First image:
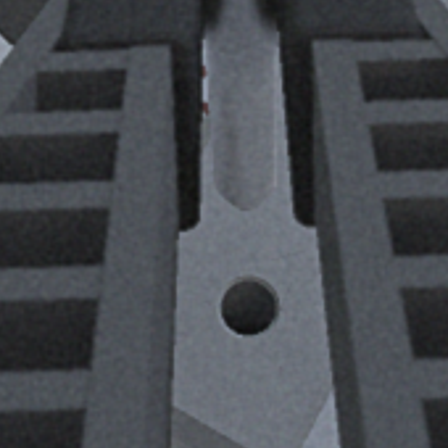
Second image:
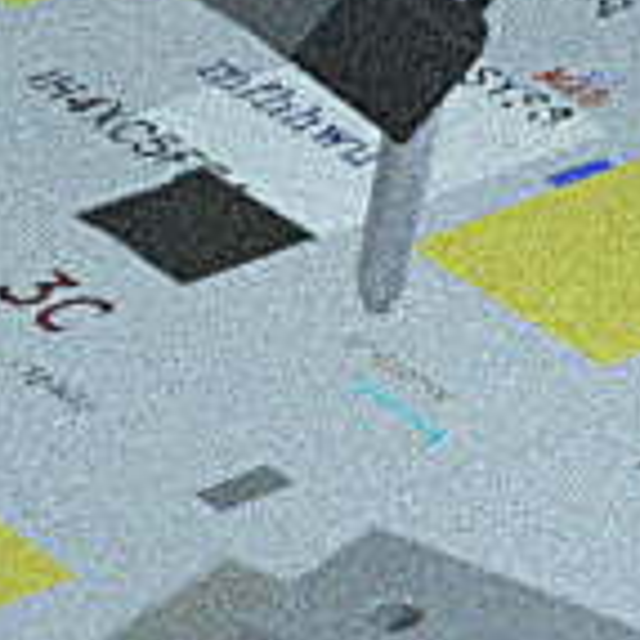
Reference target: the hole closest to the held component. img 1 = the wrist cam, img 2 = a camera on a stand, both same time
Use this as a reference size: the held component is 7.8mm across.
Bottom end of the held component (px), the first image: (246, 197)
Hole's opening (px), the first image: (248, 307)
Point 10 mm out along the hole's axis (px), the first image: (247, 288)
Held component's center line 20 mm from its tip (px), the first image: (242, 104)
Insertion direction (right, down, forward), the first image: [0.02, 0.50, 0.87]
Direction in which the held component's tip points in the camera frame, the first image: [0.03, 0.66, 0.75]
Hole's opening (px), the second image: (392, 613)
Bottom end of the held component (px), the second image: (375, 308)
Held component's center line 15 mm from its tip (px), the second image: (393, 217)
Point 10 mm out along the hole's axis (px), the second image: (390, 557)
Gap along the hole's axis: 52.1 mm
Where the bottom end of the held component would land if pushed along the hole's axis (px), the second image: (386, 612)
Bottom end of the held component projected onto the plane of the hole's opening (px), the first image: (248, 313)
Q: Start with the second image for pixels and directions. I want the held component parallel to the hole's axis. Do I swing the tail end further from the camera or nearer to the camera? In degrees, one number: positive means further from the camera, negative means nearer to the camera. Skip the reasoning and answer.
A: 1
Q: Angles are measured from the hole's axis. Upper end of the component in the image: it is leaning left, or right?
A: right
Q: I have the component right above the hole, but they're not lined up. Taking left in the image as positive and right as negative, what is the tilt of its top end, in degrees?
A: -11°
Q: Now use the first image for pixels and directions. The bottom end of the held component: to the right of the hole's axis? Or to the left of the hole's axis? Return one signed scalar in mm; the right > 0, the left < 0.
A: 0.0
